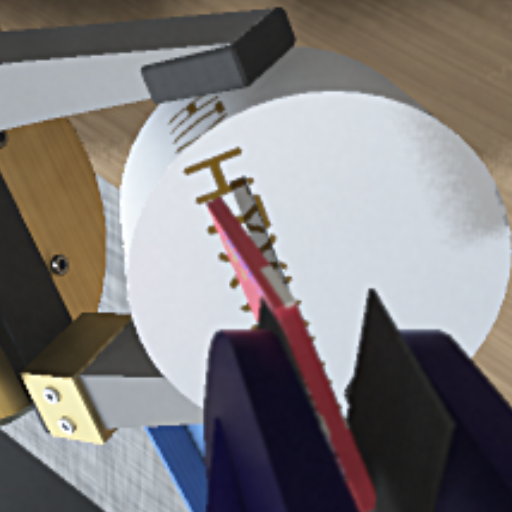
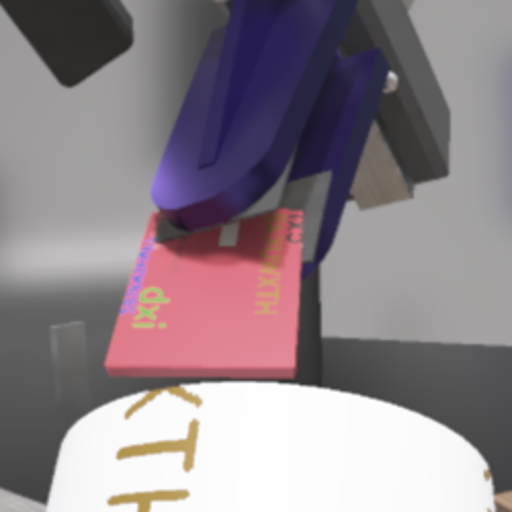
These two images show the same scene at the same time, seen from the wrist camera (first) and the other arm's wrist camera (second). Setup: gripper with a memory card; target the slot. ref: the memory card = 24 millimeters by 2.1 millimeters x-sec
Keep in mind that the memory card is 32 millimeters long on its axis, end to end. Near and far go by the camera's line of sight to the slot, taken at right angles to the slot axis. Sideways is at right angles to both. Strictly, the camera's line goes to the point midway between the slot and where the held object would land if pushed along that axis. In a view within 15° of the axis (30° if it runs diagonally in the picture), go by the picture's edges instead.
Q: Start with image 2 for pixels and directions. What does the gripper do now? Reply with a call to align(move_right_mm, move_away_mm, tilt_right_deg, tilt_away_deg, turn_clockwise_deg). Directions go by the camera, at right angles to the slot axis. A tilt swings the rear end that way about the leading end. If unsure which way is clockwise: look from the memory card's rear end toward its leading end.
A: align(4.5, 2.5, 0, -6, 1)
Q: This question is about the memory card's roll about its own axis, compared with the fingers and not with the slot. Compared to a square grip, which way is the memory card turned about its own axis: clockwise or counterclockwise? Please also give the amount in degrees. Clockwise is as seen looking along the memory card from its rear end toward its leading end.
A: counterclockwise, 25°
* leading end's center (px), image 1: (248, 281)
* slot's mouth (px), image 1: (266, 254)
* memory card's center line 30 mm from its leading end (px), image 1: (323, 401)
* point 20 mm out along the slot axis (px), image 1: (296, 323)
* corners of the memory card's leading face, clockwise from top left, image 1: (205, 202), (220, 195), (289, 356), (274, 362)
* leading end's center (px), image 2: (198, 372)
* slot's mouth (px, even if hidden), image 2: (221, 481)
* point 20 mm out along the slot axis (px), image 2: (237, 344)
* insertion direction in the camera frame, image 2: [-0.01, 0.77, -0.64]
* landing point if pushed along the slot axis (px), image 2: (183, 467)
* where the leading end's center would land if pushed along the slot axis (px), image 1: (233, 240)
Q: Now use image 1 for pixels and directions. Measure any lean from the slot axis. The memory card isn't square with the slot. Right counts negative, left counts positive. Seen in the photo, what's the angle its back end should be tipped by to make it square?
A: 5°
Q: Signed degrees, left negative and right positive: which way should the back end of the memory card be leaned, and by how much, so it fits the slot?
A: -5°
